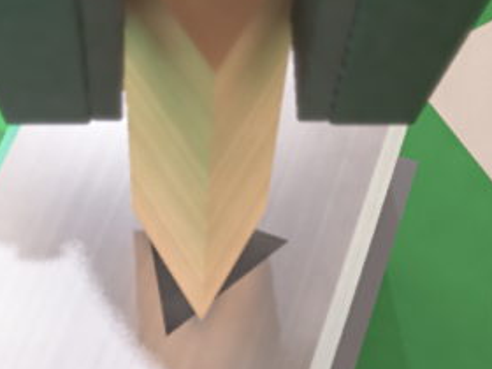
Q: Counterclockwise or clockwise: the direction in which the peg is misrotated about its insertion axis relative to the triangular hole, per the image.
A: counterclockwise
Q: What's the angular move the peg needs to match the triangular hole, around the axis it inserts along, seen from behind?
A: 20.9 degrees clockwise
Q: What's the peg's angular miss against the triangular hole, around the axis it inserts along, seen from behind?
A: 20.9 degrees counterclockwise
